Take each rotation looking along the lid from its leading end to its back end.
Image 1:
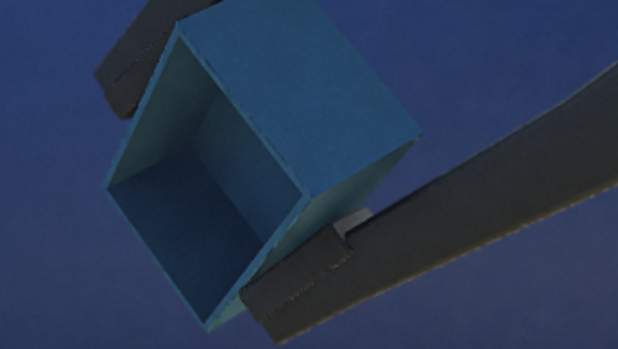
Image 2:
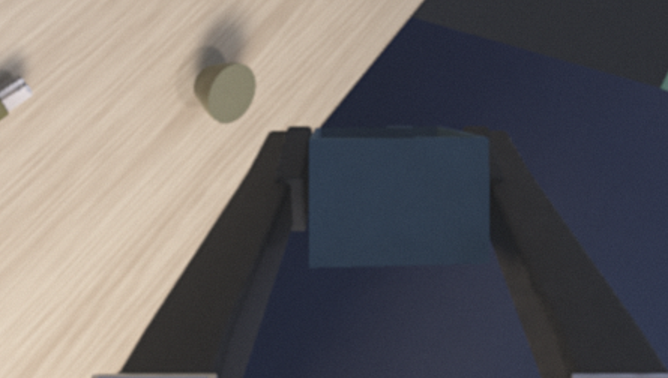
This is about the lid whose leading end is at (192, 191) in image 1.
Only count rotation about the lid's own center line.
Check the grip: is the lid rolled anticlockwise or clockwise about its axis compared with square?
anticlockwise
